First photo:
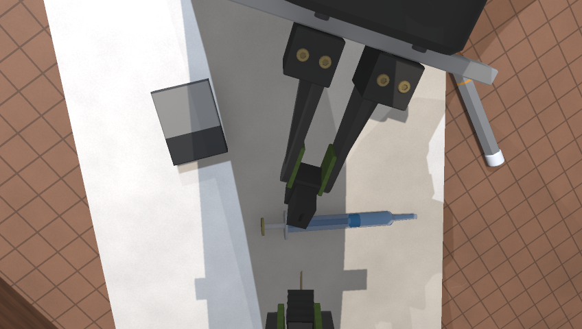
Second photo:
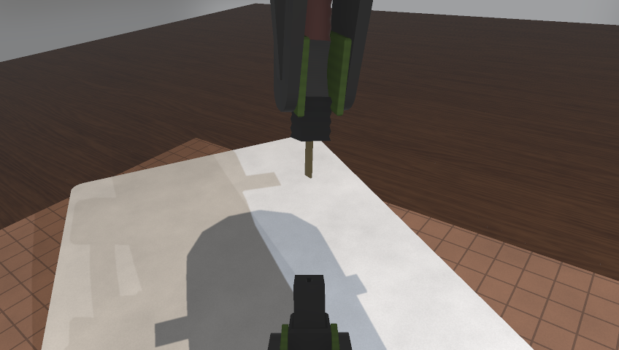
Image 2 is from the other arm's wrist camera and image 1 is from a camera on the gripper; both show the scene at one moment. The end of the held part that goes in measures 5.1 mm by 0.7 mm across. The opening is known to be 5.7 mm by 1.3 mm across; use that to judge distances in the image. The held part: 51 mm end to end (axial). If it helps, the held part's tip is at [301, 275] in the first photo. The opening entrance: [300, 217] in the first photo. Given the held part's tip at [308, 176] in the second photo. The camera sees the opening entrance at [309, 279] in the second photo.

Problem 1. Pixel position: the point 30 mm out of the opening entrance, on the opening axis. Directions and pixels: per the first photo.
[296, 286]
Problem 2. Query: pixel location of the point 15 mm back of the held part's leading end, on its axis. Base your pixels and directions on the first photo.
[300, 312]
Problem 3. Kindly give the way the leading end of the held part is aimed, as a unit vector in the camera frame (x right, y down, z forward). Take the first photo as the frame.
[0.03, -0.50, 0.86]
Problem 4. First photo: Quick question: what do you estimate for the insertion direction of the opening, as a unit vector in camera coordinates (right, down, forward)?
[0.06, -0.68, 0.73]
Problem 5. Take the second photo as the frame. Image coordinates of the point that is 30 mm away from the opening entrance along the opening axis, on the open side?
[308, 173]
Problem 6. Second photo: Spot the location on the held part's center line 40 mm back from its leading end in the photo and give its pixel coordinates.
[313, 22]
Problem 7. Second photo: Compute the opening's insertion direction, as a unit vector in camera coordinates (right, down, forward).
[0.01, 1.00, -0.03]
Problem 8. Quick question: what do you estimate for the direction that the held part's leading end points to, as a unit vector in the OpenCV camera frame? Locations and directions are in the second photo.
[-0.03, 0.98, 0.20]
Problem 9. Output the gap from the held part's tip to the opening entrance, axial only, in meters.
0.0290 m
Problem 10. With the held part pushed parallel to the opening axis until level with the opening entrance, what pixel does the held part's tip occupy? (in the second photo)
[309, 283]
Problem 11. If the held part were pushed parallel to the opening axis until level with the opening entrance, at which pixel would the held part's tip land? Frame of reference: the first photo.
[304, 209]
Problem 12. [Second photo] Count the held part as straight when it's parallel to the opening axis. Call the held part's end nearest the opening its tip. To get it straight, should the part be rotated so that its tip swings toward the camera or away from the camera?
Toward the camera
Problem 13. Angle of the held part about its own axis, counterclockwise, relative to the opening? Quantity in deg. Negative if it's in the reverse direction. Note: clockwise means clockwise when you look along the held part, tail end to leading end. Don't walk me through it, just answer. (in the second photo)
19
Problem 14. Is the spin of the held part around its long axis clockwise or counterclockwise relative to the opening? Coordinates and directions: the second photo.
counterclockwise
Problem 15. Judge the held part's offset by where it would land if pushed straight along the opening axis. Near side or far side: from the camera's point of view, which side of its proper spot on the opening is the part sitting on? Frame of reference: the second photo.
Near side
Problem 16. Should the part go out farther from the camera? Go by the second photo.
Yes
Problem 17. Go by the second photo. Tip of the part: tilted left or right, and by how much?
Left by 2°
